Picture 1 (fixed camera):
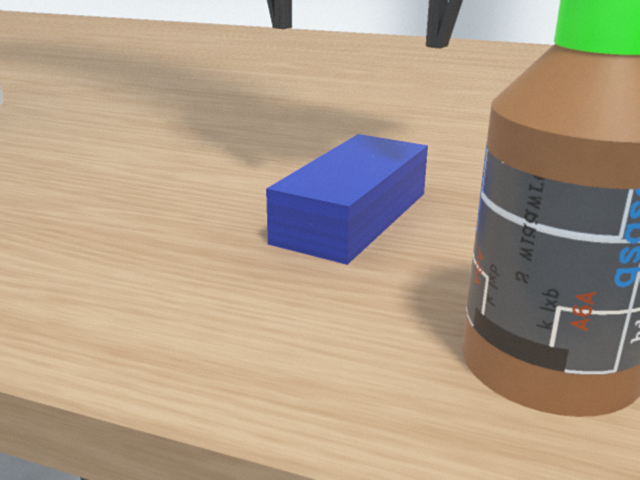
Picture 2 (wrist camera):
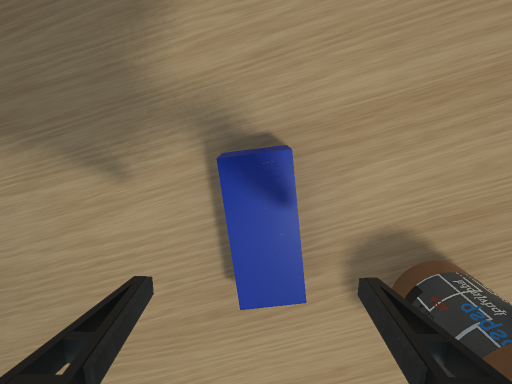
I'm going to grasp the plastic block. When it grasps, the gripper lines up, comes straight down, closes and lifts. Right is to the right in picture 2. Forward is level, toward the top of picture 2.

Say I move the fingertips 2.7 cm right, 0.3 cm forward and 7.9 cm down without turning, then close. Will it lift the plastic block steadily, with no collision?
No.
